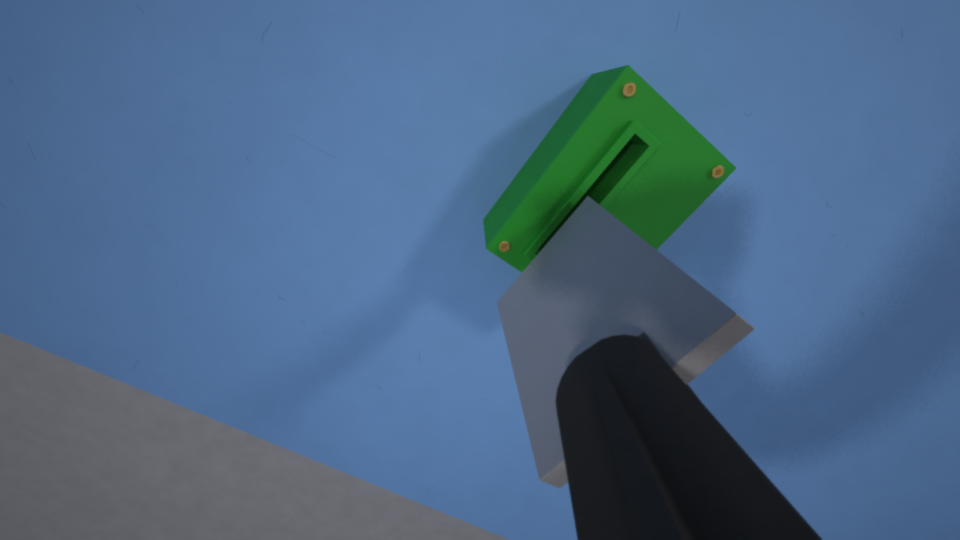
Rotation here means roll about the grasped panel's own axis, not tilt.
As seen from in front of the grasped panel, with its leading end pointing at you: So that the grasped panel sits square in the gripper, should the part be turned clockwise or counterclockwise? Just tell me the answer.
Counterclockwise

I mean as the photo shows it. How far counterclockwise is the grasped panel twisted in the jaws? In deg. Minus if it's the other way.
11

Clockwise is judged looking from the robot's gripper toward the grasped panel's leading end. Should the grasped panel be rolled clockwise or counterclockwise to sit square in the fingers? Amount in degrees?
Clockwise, 11°

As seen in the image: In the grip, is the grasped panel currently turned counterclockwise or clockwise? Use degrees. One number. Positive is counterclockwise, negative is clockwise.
11
